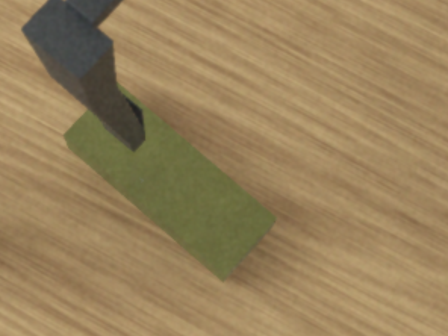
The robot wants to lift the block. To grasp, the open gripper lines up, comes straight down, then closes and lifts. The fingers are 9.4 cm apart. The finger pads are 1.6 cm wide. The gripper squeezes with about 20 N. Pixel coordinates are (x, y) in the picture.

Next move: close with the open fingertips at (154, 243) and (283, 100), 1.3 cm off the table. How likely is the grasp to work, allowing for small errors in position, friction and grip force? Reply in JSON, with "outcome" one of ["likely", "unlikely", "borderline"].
{"outcome": "likely"}
